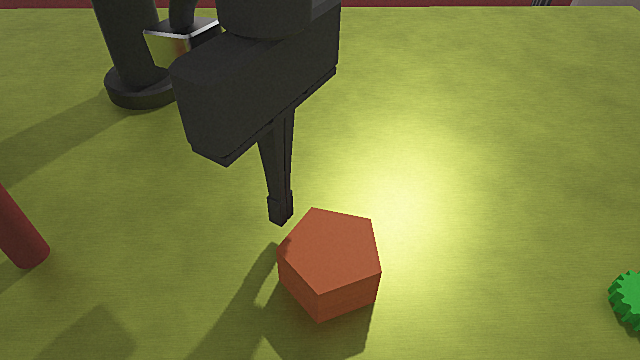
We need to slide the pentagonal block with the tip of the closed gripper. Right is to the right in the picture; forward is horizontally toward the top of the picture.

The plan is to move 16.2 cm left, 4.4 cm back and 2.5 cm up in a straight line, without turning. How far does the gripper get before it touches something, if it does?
All the way
